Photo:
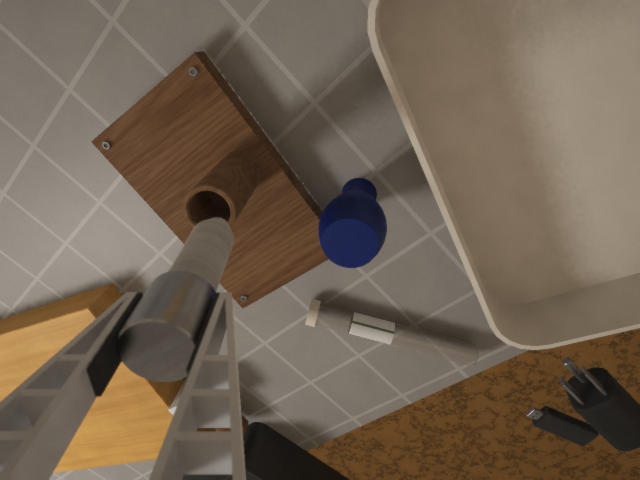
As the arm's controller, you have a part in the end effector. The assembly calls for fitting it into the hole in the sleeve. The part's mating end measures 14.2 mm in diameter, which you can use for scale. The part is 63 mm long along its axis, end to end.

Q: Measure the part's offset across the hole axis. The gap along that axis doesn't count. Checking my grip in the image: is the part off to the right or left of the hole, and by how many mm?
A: Right, 5.5 mm
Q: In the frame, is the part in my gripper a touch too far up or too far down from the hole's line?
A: down
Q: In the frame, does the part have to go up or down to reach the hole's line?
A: It has to go up in the frame.
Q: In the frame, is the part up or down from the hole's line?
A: It's down from the line in the frame.
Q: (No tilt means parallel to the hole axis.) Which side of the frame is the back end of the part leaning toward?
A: Right
